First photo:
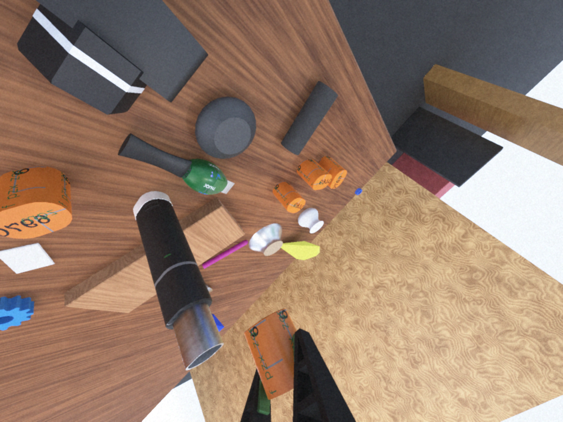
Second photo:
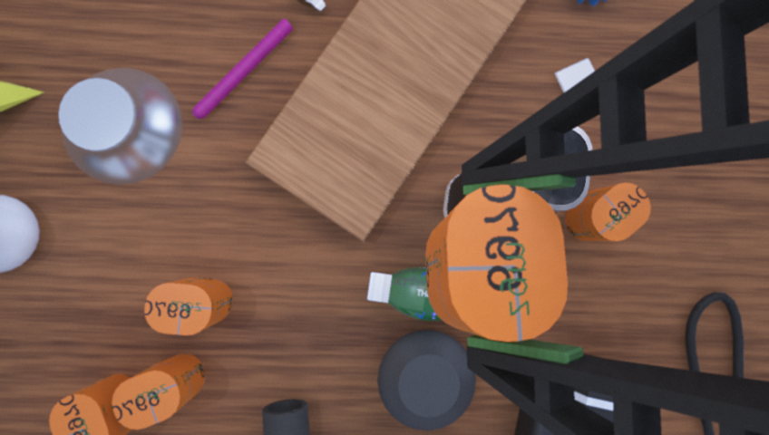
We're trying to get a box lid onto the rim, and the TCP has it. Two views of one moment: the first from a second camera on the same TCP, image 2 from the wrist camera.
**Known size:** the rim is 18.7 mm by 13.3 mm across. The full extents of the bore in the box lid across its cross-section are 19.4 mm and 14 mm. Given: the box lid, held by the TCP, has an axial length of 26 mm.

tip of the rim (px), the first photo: (205, 356)
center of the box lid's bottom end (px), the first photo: (265, 320)
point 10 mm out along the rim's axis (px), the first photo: (213, 380)
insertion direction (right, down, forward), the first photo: [-0.54, -0.67, 0.51]
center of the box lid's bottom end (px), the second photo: (469, 271)
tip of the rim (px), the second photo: (559, 165)
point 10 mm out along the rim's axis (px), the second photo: (579, 157)
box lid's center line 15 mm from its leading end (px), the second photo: (488, 266)
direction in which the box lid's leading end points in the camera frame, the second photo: [-0.06, 0.18, 0.98]
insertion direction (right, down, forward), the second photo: [-0.04, 0.06, 1.00]
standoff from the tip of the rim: 2.3 mm
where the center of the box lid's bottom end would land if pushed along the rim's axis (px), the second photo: (467, 270)
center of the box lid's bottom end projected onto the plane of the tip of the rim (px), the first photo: (262, 315)
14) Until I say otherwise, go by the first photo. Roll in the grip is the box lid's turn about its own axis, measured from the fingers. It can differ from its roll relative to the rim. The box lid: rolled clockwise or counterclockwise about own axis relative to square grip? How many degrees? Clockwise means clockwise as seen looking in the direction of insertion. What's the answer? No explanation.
0°
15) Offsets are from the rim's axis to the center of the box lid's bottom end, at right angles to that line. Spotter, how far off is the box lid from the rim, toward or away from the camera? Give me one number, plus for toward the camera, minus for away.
+5.1 mm
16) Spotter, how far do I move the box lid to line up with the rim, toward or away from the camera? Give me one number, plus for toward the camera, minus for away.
-5.1 mm
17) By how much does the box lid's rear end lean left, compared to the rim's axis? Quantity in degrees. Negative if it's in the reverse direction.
+5
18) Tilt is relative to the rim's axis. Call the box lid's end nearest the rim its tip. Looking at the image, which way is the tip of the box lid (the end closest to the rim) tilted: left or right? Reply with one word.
right
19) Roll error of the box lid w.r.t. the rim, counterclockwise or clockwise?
counterclockwise
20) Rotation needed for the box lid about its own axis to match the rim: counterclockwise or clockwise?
clockwise
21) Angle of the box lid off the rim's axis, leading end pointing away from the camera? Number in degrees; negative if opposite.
-5
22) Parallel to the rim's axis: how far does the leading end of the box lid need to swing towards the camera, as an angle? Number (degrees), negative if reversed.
-5
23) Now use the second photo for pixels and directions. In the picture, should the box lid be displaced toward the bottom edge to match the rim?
No
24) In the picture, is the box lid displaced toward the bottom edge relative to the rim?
Yes
